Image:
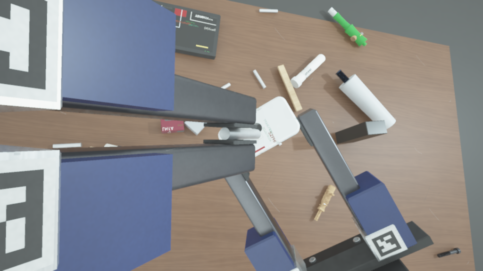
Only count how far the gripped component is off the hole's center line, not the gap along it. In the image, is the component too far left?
No
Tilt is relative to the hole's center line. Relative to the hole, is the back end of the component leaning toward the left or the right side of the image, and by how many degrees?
Toward the left side, 18 degrees
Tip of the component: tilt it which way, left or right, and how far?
18° to the left
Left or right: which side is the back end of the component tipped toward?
Left
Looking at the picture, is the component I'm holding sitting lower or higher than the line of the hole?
lower
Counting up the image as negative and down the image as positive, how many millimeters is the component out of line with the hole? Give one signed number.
+3.7 mm
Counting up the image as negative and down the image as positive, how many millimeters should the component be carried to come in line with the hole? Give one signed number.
-3.7 mm
